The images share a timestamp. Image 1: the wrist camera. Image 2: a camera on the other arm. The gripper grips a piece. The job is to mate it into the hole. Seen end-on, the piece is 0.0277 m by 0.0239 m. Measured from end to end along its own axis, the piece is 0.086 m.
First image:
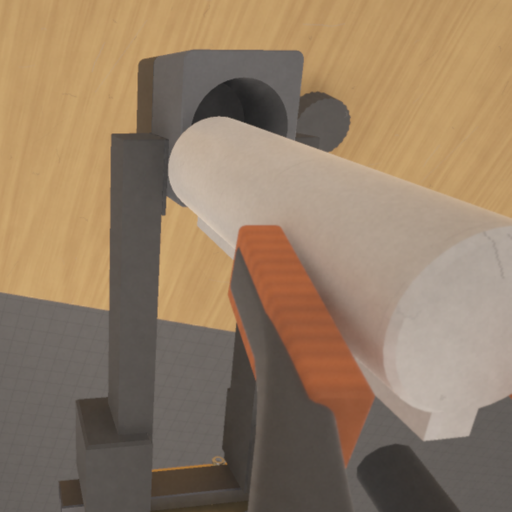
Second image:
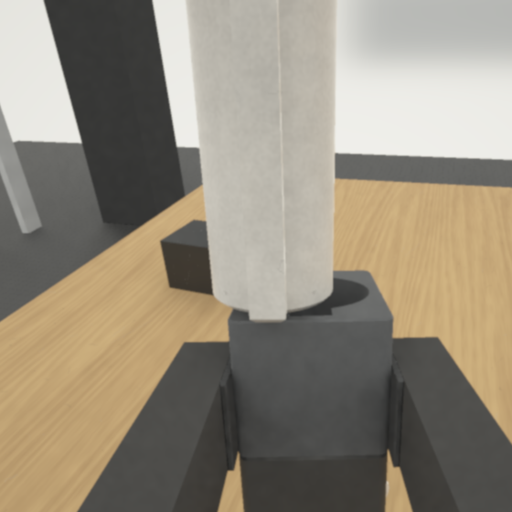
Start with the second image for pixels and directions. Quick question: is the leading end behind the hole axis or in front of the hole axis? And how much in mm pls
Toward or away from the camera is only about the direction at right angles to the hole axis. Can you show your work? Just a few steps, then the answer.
The second image: leading end at (273, 292), hole at (309, 291)
The first image: leading end at (212, 164), hole at (239, 131)
Let g be the gap along the axis, d the offset away from the second image's camera, and s the offset to the right in the second image
s ≈ -7.6 mm
In the second image it looks 0.0 mm out along the axis: 0.96 g + 0.27 d + 0.01 s = 0.0
In the first image it looks 9.2 mm across the axis (down is positive): -0.97 d - 0.23 s = 9.2
Solving: g = 2.2 mm, d = -7.7 mm
So: in front, 7.7 mm
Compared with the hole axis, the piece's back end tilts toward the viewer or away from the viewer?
toward
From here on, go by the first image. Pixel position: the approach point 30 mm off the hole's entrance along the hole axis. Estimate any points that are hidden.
(297, 142)
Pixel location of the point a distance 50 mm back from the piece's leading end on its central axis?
(316, 226)
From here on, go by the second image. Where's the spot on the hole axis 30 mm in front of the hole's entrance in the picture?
(306, 144)
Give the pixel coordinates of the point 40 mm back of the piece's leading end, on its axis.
(264, 67)
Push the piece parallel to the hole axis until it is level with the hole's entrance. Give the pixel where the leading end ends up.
(274, 302)
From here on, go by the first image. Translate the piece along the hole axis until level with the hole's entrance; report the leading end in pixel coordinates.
(209, 163)
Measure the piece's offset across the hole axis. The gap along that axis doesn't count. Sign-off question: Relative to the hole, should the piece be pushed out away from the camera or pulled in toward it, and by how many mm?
Out away from the camera, 4.9 mm
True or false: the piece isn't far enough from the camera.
True
